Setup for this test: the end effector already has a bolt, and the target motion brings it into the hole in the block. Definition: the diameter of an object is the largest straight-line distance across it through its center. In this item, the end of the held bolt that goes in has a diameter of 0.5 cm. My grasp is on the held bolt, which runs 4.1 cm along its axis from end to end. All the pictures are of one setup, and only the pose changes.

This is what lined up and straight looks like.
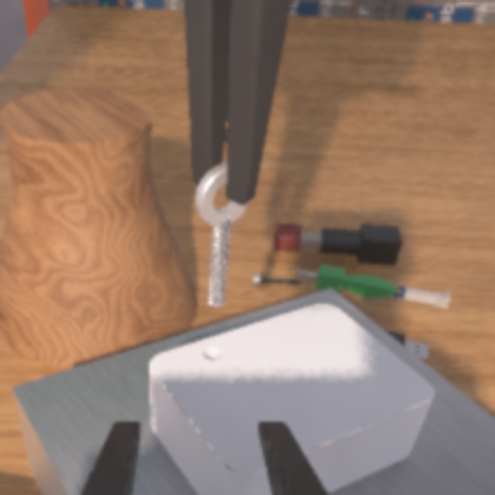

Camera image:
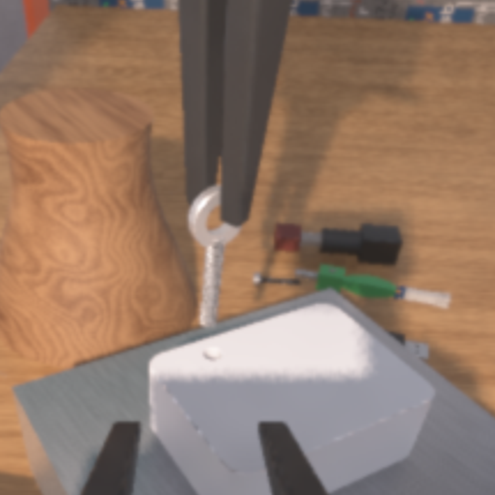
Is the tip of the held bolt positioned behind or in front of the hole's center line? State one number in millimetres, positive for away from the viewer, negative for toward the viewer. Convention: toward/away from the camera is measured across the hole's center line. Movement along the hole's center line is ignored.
-6.4
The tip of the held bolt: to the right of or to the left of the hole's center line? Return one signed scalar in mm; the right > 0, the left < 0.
-2.0
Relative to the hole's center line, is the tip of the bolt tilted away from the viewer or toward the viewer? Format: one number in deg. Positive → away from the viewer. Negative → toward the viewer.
0
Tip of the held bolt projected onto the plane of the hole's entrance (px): [205, 366]

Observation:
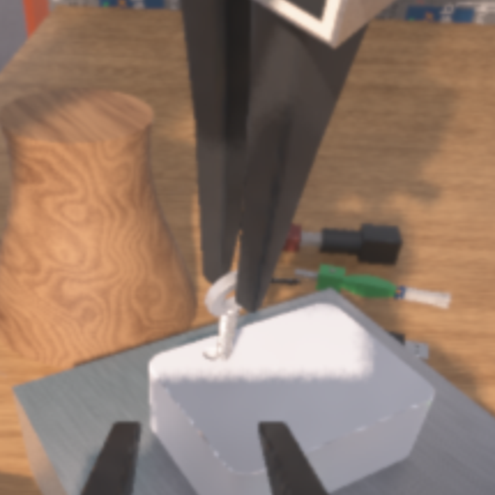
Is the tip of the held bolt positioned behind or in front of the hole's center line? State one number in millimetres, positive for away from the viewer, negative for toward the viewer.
-1.2
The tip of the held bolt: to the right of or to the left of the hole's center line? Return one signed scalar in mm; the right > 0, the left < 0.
3.4
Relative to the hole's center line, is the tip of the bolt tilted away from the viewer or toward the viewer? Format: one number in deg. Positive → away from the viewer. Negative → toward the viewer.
22
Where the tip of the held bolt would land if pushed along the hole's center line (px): [222, 356]

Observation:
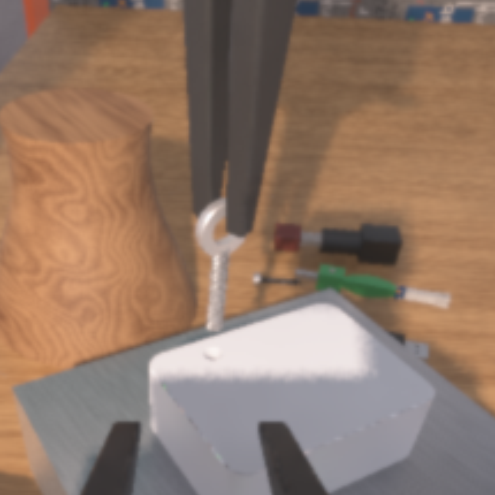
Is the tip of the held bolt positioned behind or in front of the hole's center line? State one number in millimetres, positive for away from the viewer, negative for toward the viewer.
0.0
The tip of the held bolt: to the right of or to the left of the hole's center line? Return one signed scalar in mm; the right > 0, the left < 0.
0.1
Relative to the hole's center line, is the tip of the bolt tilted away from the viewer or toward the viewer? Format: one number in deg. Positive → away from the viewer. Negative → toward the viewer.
0
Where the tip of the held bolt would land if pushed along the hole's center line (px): [212, 353]

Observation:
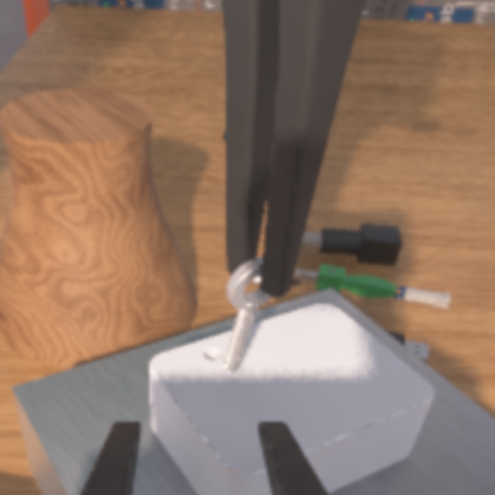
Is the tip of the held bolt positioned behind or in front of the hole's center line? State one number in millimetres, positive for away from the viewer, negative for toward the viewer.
-10.1
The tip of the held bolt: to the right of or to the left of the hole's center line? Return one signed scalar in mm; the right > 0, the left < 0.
6.1
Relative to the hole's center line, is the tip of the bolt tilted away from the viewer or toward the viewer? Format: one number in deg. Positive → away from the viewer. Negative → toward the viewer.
8
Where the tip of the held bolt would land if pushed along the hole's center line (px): [229, 375]

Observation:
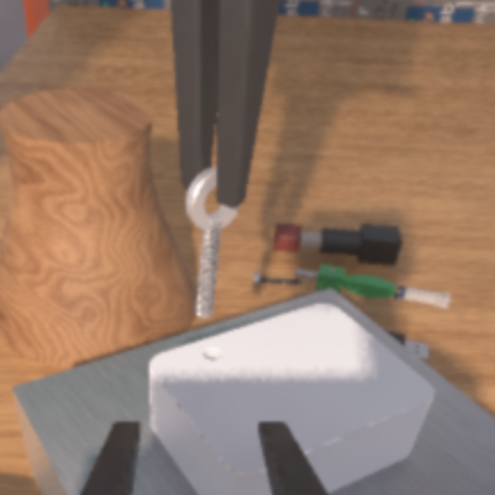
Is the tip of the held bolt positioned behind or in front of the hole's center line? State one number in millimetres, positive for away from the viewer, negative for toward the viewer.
-6.3
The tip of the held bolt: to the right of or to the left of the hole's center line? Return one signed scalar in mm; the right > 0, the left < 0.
-3.3
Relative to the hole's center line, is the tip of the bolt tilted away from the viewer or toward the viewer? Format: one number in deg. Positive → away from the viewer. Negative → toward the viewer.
-6
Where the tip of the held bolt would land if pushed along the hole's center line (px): [201, 365]

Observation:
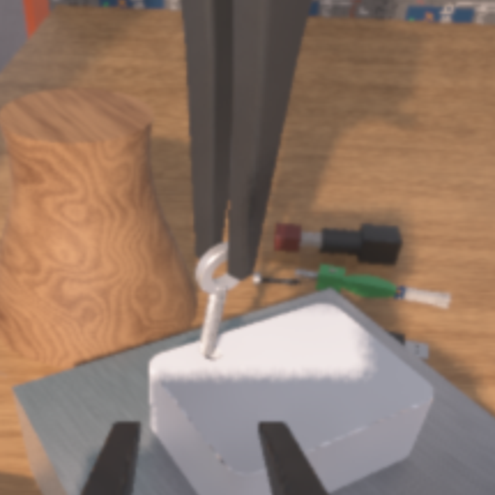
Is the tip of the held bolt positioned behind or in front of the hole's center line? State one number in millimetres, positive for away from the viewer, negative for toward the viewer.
0.5
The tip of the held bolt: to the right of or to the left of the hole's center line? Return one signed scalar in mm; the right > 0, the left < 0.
-2.0
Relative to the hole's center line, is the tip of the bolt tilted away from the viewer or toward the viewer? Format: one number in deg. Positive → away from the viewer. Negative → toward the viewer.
7
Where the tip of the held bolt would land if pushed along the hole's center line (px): [206, 352]

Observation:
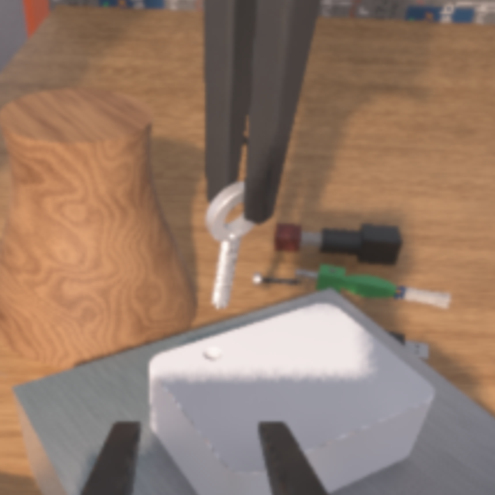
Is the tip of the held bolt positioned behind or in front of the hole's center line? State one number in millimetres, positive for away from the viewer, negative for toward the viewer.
-1.4
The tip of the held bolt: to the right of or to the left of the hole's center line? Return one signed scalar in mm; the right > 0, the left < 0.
1.2
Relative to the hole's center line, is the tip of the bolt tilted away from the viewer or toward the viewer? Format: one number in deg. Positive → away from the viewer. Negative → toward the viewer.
14
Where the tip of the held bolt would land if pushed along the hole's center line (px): [216, 356]
